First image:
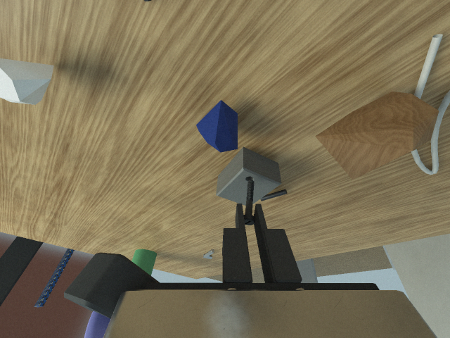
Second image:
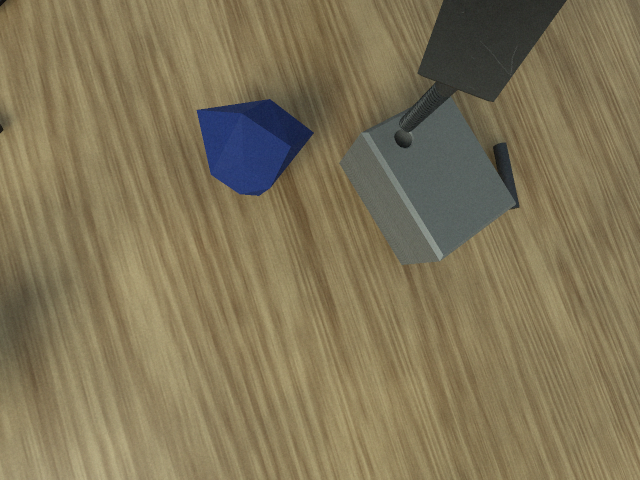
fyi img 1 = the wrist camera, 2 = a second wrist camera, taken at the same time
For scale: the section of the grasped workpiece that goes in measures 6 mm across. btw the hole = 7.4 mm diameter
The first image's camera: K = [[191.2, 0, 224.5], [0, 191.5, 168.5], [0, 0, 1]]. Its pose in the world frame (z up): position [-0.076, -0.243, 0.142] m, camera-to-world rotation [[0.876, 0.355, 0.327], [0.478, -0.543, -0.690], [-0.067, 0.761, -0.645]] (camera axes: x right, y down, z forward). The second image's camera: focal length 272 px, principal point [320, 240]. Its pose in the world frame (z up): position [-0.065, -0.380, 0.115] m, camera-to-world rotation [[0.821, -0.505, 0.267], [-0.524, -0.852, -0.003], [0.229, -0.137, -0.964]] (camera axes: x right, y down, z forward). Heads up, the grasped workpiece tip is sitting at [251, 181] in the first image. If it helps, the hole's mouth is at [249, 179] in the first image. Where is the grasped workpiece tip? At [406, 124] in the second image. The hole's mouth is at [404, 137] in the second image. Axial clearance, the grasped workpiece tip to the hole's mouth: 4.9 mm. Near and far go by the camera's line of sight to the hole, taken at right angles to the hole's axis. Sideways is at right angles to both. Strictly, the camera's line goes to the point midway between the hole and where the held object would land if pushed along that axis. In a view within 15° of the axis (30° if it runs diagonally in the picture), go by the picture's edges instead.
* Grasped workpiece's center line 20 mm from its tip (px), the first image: [249, 199]
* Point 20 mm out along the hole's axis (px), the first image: [249, 196]
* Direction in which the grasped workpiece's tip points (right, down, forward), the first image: [0.15, -0.75, 0.64]
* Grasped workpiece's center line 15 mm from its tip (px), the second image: [430, 101]
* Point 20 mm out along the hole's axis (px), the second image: [438, 105]
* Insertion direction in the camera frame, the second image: [-0.23, 0.14, 0.96]
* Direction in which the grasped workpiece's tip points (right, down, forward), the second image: [-0.19, 0.07, 0.98]
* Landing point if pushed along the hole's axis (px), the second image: [399, 131]
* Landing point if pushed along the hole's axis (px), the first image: [250, 177]
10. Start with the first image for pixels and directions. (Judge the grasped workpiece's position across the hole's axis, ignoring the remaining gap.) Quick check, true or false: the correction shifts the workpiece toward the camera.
False
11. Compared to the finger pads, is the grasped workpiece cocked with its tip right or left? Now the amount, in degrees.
9 deg right
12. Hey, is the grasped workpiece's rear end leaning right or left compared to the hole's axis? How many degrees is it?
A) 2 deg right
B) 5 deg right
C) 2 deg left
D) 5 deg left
D
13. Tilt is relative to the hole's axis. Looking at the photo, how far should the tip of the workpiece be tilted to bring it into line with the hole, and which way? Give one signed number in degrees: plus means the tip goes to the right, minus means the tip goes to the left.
-5°
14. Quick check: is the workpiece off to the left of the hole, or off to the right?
It's off to the right.
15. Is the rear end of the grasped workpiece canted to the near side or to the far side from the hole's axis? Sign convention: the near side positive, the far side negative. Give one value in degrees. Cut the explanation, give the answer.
+1
